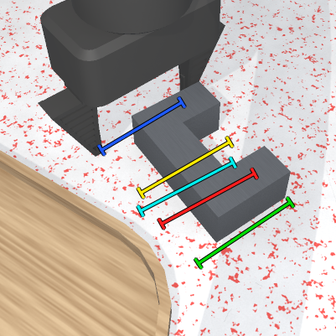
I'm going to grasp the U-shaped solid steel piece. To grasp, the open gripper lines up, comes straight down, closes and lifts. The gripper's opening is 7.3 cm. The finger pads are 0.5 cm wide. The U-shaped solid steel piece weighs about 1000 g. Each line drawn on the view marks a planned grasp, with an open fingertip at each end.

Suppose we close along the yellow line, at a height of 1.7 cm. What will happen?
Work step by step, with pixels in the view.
Open fingertips: (140, 192) and (229, 141)
Way in: clear.
The fingers overlap it by 1.3 cm from their tips.
Width at the pads: 2.5 cm
Once gripped, the pads press on it head-on.
Weight: about 1000 g
Center of mass: (201, 159), 1.2 cm horizontally from the middle of where it's gripped
The pads can hold that.
Answer: It's held firmly, and lifts cleanly.
